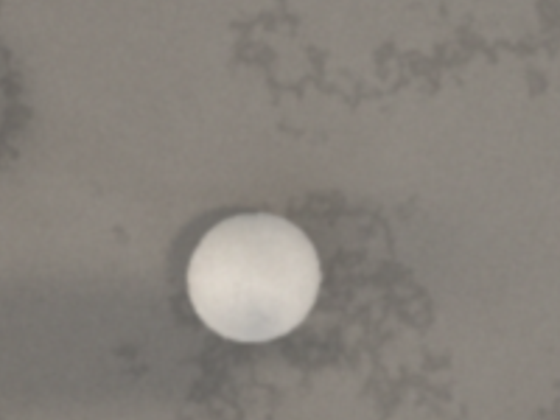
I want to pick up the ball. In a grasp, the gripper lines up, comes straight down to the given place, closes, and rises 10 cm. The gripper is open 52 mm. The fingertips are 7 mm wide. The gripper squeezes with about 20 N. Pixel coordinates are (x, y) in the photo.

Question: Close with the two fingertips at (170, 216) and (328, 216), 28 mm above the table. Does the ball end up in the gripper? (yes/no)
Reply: no
